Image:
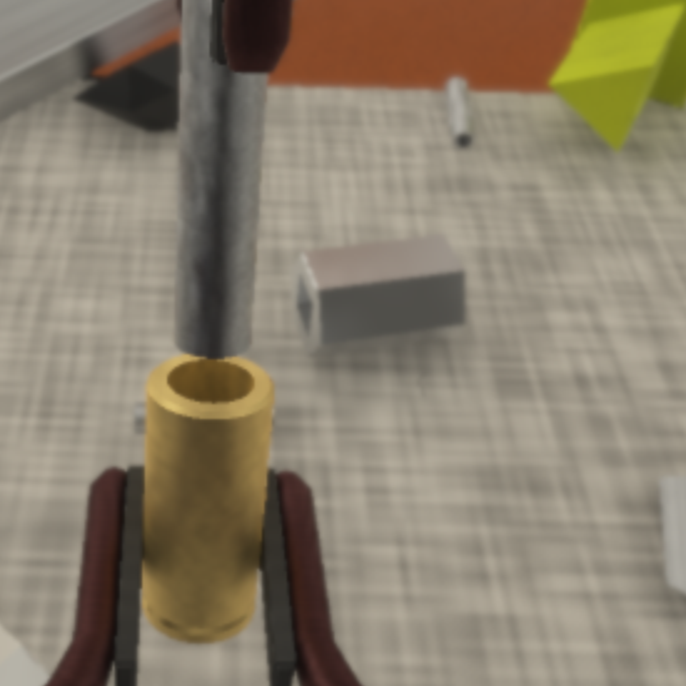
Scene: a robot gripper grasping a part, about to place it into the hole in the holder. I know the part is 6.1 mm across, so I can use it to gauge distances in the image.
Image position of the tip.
(212, 341)

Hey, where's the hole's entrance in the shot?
(211, 380)

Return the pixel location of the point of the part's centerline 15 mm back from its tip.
(220, 153)

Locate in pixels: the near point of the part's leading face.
(211, 358)

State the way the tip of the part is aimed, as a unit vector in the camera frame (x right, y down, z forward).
[-0.04, 0.92, 0.40]

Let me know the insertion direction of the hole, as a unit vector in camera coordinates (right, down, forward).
[-0.05, 0.90, 0.44]

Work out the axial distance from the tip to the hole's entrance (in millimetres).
3.6 mm

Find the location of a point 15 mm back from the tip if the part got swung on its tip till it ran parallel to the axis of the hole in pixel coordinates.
(222, 155)

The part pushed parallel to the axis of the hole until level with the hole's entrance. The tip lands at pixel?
(210, 381)

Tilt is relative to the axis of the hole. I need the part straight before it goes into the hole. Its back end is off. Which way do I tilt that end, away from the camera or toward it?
Toward the camera.

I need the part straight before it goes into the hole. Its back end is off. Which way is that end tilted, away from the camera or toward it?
Away from the camera.
